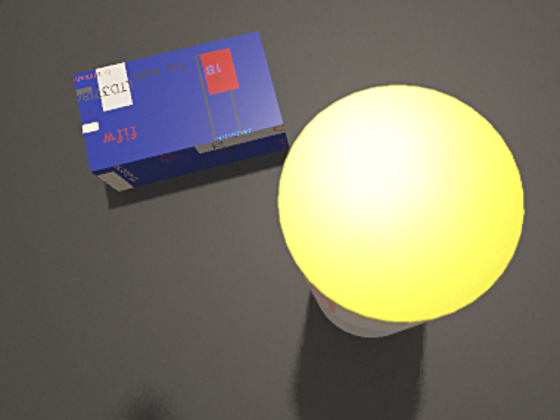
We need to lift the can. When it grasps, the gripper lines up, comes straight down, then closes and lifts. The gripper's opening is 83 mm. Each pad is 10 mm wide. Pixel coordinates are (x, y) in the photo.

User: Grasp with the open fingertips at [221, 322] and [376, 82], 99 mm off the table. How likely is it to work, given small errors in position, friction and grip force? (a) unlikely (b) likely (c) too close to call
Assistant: a
